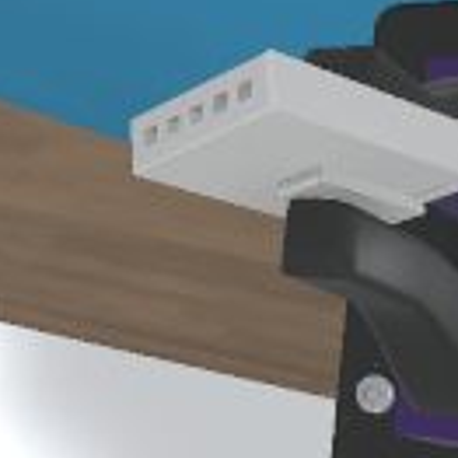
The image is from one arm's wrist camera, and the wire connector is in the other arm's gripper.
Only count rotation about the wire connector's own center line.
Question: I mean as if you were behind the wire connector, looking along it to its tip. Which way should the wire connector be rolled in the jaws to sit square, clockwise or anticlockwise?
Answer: Anticlockwise
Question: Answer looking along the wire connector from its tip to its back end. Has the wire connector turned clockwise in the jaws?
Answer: No
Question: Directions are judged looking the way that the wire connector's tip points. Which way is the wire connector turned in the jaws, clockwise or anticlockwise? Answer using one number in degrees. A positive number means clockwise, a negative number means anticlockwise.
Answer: 14
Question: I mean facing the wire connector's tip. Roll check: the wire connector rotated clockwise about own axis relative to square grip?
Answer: No
